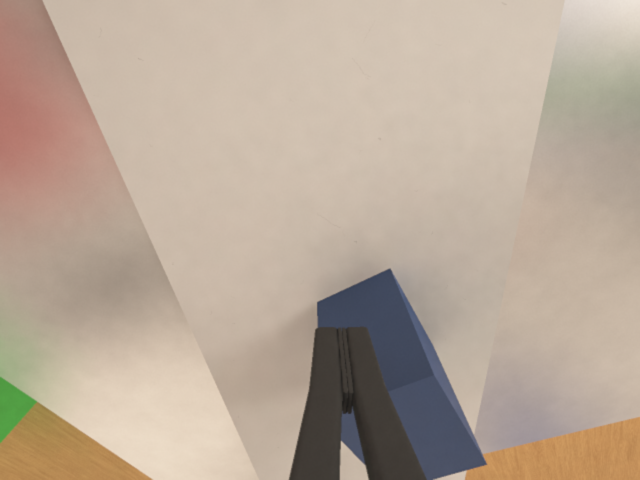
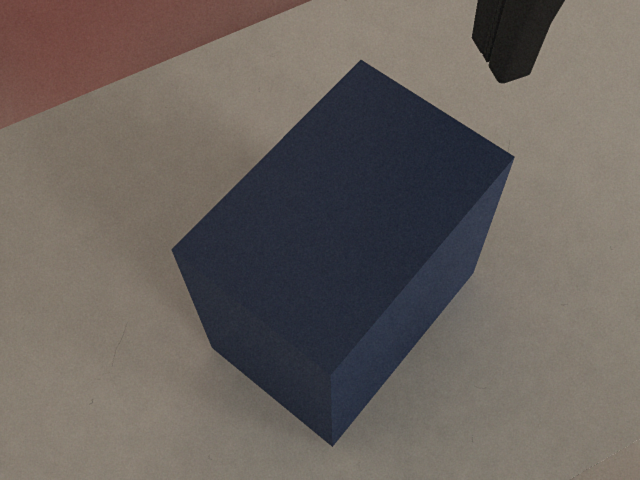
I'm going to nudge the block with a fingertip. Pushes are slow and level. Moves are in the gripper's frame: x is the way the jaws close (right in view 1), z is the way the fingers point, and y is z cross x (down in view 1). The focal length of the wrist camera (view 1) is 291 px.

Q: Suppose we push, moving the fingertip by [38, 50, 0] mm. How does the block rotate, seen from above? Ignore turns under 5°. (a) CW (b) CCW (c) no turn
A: a
